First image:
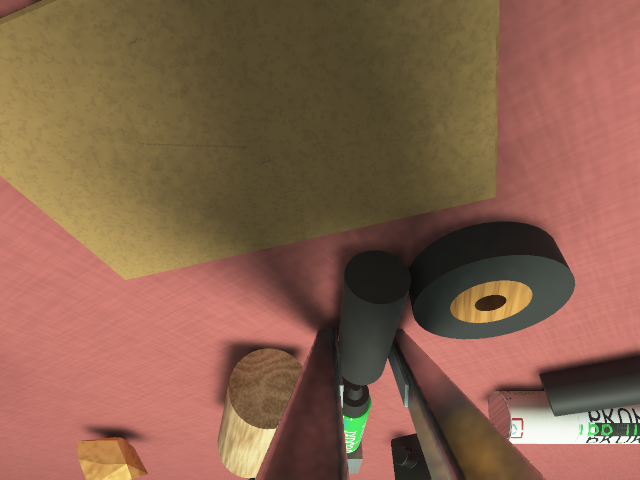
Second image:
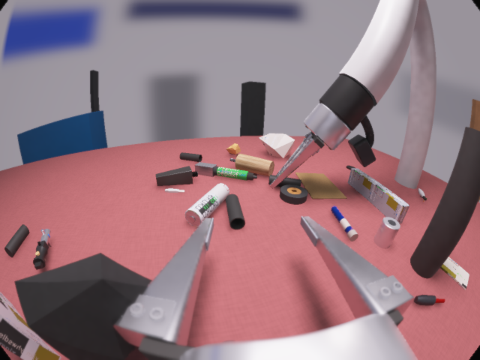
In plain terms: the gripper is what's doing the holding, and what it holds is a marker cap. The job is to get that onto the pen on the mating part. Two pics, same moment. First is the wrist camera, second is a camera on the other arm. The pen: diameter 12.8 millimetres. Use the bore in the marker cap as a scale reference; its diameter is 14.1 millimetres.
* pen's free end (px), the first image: (355, 385)
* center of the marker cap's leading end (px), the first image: (360, 361)
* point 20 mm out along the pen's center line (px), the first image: (359, 363)
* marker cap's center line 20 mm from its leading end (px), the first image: (366, 333)
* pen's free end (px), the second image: (257, 177)
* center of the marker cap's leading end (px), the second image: (269, 179)
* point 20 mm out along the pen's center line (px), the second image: (269, 179)
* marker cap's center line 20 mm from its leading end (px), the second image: (282, 181)
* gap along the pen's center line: 20.7 mm
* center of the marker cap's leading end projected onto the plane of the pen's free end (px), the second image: (257, 177)
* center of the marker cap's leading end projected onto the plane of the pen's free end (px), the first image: (355, 385)
